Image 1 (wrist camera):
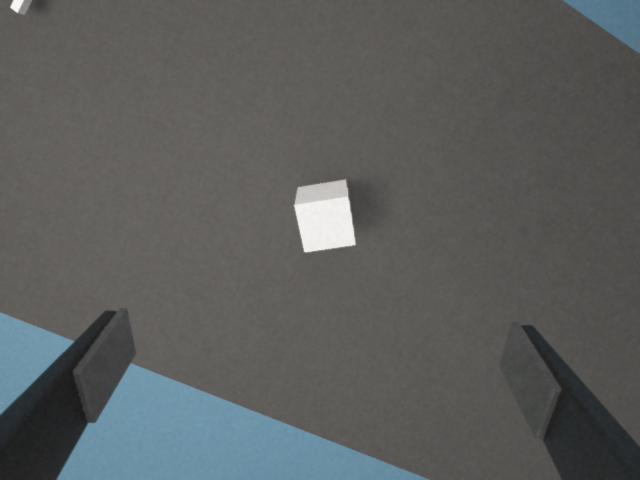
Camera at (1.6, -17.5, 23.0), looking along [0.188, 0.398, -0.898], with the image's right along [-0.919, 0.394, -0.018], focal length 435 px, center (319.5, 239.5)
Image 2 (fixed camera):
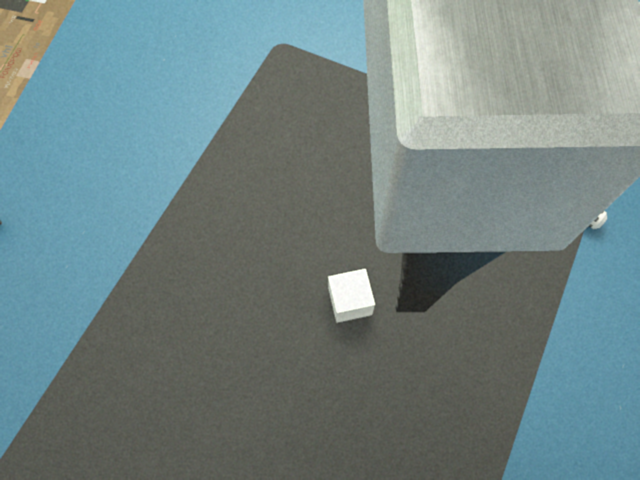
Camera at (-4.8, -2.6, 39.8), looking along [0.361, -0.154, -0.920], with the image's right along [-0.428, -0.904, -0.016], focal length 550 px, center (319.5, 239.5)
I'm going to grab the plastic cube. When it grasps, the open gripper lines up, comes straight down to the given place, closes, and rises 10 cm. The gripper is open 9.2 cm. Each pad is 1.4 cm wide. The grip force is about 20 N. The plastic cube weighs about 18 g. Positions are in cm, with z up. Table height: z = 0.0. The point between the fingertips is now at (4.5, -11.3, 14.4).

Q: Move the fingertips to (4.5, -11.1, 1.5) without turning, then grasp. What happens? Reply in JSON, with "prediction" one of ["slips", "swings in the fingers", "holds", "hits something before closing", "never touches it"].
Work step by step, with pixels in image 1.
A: Open fingertips: (236, 176) and (415, 182)
Their height above the table: 1.5 cm
Way in: clear.
The fingers overlap it by 1.2 cm from their tips.
They meet a corner or a slope.
That's too steep for friction to hold.
Answer: {"prediction": "slips"}
